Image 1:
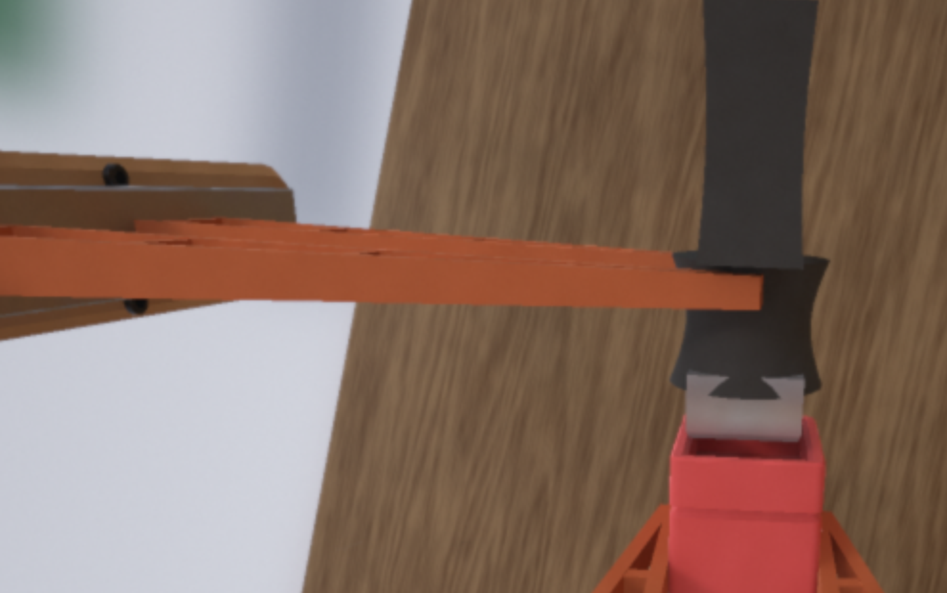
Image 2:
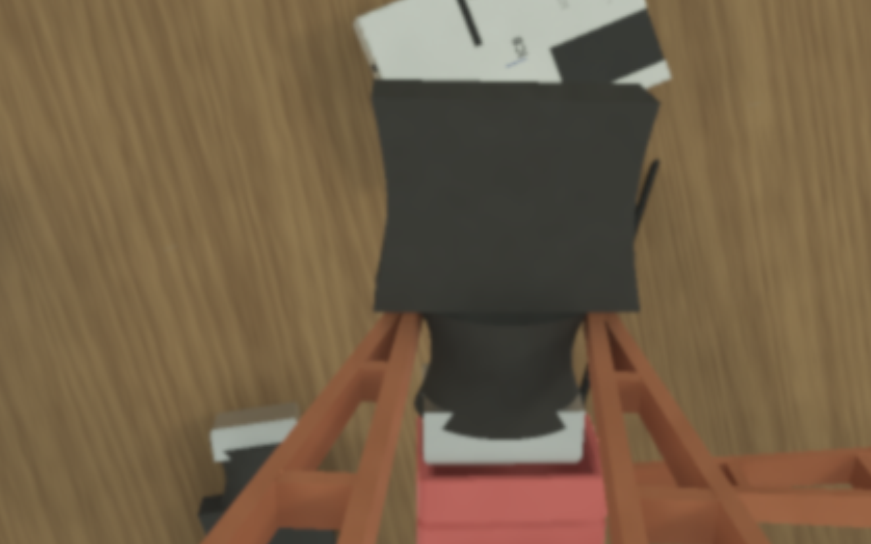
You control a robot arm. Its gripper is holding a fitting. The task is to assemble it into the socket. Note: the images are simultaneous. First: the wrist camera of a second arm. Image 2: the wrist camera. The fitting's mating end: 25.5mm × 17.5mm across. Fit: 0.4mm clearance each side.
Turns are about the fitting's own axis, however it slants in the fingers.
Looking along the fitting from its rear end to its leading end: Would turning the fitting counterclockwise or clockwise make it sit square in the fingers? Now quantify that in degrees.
6.1 degrees clockwise
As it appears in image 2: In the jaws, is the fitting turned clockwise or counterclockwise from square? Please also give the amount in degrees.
6.1 degrees counterclockwise
